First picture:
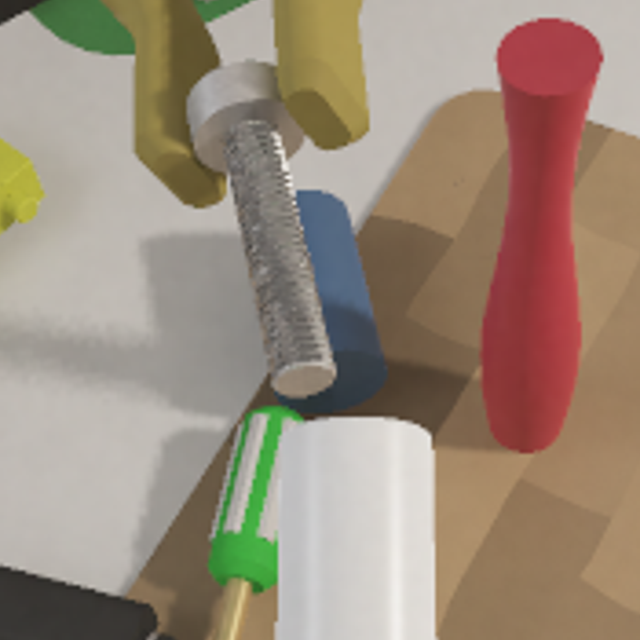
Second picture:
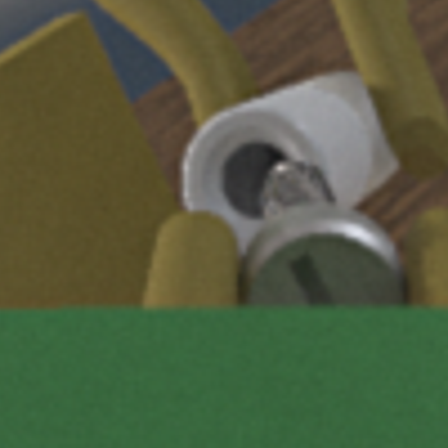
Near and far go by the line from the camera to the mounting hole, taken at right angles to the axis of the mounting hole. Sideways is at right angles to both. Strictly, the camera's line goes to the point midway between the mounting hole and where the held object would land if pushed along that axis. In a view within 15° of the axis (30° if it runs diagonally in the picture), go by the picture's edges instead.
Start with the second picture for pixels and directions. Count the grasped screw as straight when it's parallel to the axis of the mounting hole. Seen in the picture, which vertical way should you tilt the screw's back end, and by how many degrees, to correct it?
Up, 12°

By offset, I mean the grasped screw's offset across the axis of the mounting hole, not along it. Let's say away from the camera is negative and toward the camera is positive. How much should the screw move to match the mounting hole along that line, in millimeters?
-4.4 mm

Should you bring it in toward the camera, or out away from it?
Out away from it

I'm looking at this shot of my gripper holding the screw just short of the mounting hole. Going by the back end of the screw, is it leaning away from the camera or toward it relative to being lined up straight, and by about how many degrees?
Toward the camera, 11°

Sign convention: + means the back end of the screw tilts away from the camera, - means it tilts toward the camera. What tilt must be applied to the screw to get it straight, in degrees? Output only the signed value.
+11

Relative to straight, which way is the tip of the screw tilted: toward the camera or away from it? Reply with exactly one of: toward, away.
away

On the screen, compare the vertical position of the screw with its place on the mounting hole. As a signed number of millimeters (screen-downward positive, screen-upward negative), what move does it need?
-2.6 mm

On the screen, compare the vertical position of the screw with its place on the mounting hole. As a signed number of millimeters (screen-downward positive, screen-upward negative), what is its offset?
+2.6 mm

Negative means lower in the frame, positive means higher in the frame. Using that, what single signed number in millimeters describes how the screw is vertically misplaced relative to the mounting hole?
-2.6 mm
